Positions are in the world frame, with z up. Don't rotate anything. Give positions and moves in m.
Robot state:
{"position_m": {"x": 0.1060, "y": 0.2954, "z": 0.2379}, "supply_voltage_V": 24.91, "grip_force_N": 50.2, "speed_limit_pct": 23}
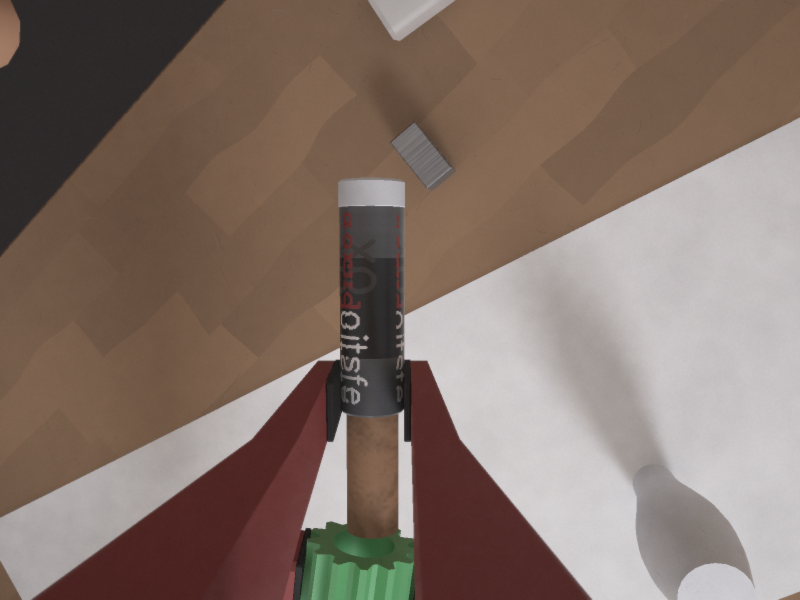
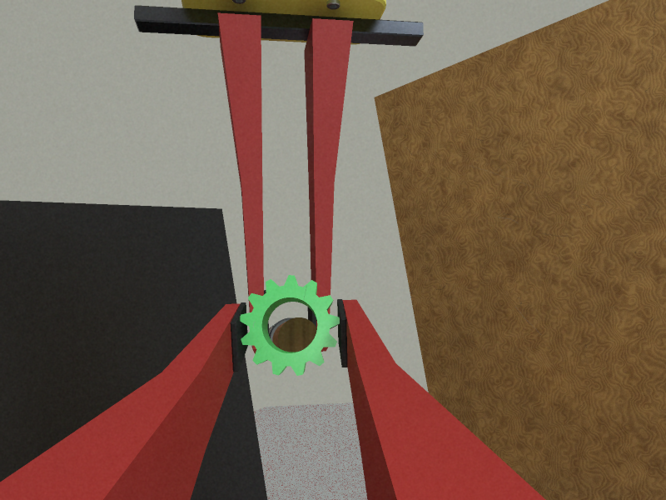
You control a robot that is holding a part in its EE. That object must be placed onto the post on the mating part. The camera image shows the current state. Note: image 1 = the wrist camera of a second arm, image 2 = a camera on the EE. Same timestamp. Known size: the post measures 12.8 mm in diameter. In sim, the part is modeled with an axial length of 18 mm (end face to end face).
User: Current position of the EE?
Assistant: {"x": 0.1060, "y": 0.2954, "z": 0.2379}
